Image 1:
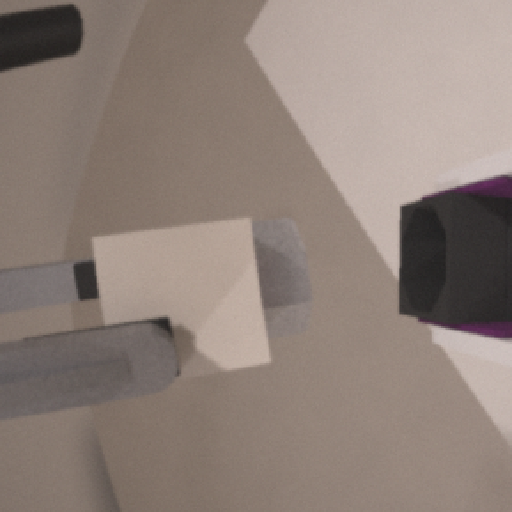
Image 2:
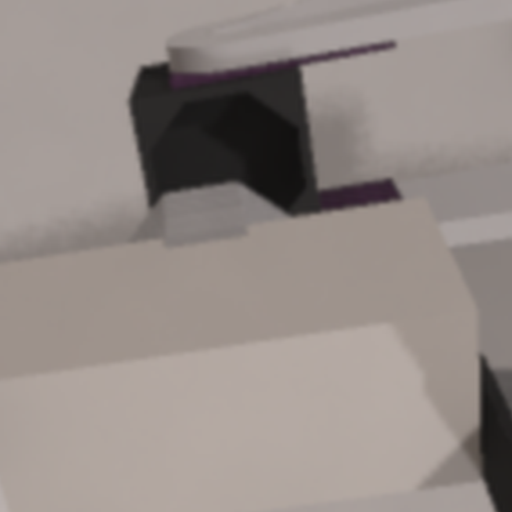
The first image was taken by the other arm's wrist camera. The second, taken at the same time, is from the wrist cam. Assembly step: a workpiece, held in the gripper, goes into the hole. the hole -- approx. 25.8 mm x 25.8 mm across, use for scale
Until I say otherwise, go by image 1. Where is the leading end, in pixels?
[295, 273]
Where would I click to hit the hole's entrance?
[422, 258]
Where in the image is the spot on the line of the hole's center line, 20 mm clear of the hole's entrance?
[343, 256]
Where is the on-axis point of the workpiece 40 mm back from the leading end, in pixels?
[122, 299]
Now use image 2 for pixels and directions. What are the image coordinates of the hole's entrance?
[227, 170]
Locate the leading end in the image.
[212, 260]
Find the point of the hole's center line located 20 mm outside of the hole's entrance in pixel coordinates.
[227, 207]
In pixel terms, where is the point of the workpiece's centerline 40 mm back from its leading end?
[231, 429]
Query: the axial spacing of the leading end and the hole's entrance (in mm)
30.7 mm
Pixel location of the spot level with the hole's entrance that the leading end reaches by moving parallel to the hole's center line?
[215, 196]
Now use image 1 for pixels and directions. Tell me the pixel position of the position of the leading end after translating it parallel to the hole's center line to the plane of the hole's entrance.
[417, 275]
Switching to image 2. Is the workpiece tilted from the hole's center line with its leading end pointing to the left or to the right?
left
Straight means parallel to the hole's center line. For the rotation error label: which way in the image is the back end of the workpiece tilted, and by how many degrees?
Right, 4°
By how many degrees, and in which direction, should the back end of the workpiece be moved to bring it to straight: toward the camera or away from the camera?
9°, toward the camera
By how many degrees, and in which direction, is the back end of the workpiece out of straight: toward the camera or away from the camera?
9°, away from the camera
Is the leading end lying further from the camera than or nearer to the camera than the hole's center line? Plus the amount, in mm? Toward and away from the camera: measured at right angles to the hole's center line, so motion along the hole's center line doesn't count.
further, 4.7 mm
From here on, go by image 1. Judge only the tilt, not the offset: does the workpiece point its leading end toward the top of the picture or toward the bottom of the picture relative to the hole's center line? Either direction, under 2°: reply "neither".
up
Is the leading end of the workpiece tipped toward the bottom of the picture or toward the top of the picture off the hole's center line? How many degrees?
up, 9°
